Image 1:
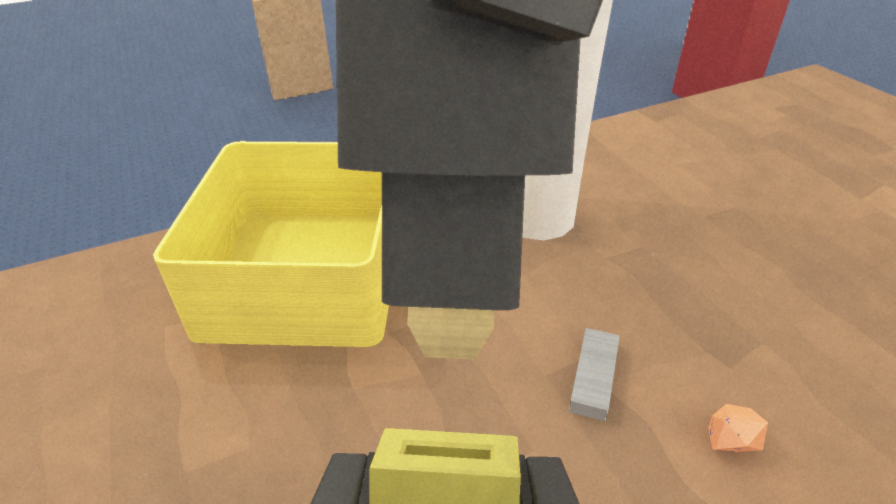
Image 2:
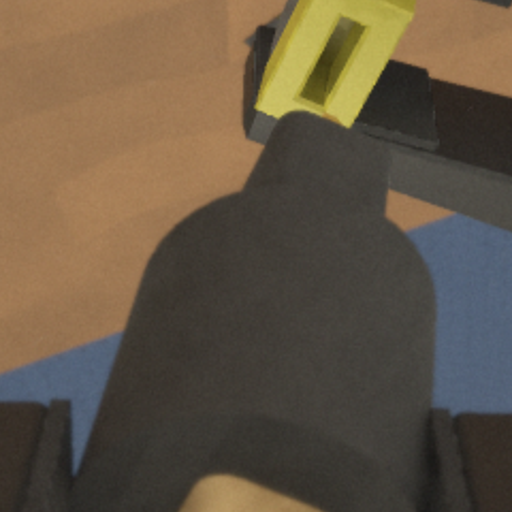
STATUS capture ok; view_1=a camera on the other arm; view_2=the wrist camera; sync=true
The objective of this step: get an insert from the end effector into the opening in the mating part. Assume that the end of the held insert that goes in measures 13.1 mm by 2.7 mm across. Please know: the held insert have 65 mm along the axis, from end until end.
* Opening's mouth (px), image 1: (447, 449)
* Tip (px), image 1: (450, 356)
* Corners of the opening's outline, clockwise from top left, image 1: (406, 441), (490, 446), (490, 457), (403, 452)
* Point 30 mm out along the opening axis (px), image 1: (452, 266)
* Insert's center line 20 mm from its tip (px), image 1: (453, 229)
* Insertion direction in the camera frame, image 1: [-0.03, 0.98, 0.18]
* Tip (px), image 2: (317, 138)
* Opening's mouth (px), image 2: (331, 64)
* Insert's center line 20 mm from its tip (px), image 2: (294, 255)
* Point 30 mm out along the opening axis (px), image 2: (301, 218)
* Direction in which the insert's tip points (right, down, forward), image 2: [0.16, -0.51, 0.84]
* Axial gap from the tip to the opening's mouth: 16 mm
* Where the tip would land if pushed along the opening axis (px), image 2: (331, 64)
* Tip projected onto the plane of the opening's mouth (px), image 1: (447, 449)
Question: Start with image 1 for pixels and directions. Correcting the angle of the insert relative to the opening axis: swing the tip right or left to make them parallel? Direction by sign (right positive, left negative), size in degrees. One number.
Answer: -0.3
